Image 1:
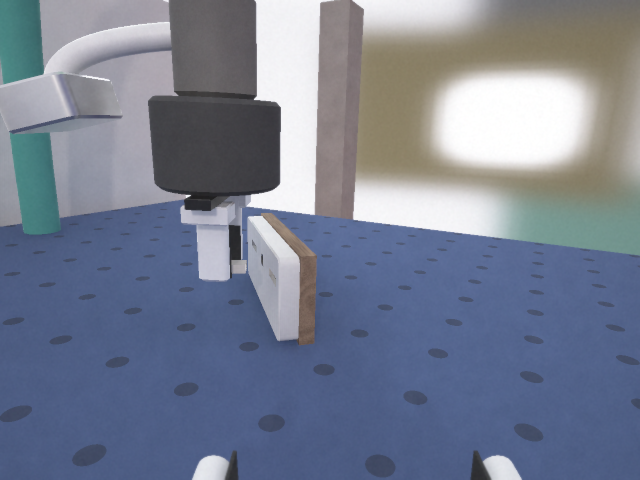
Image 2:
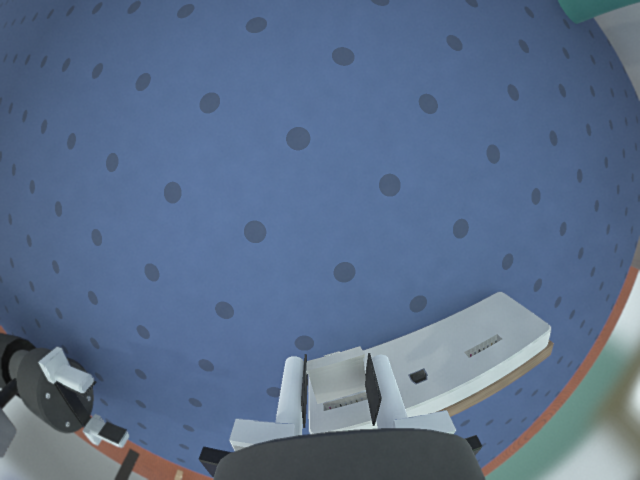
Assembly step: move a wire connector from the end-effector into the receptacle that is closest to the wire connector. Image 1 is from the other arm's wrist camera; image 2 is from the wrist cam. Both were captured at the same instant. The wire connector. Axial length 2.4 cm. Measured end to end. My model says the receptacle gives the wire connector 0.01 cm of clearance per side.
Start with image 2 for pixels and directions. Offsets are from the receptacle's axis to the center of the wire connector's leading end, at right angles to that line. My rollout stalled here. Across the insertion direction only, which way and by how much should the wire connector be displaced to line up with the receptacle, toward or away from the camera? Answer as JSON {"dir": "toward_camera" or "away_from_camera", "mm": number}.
{"dir": "away_from_camera", "mm": 7.9}

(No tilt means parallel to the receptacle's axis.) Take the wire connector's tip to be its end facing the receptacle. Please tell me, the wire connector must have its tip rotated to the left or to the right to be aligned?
To the right.

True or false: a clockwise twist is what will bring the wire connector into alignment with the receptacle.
True

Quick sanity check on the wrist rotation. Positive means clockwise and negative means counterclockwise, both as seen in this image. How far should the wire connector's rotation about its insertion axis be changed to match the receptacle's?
9°

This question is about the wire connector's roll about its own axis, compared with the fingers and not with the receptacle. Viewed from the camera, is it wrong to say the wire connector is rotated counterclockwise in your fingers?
No

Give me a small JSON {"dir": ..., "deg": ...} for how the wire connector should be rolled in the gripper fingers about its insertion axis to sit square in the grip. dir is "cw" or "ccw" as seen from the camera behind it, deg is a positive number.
{"dir": "cw", "deg": 12}
